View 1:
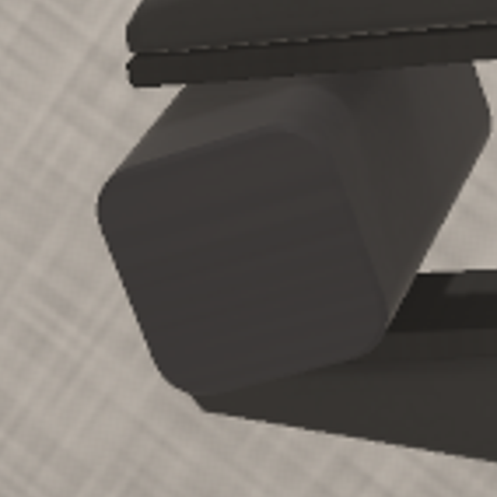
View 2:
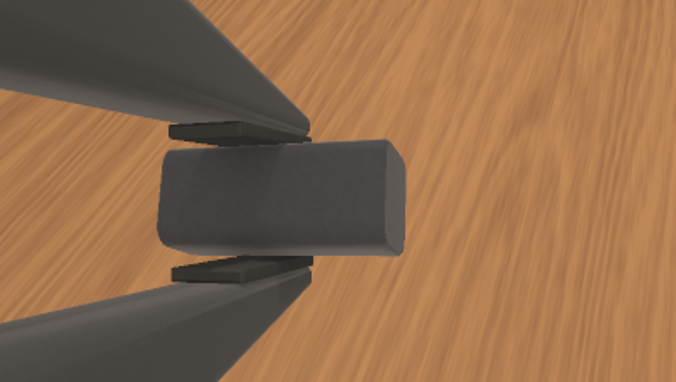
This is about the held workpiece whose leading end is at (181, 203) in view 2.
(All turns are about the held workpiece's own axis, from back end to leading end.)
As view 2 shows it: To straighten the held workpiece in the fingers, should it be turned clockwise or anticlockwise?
Anticlockwise
